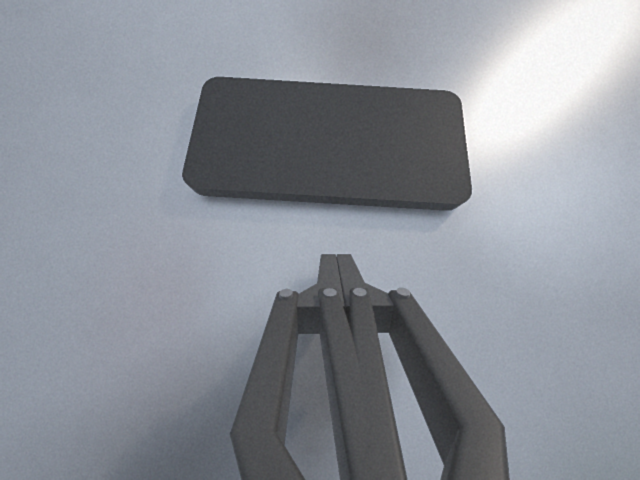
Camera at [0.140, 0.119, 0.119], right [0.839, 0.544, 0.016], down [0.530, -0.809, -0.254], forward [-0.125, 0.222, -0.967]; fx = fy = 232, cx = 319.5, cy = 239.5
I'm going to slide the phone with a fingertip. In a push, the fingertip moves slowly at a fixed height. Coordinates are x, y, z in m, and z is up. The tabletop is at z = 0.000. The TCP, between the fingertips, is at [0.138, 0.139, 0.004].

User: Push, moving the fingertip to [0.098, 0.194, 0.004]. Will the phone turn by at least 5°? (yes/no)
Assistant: no
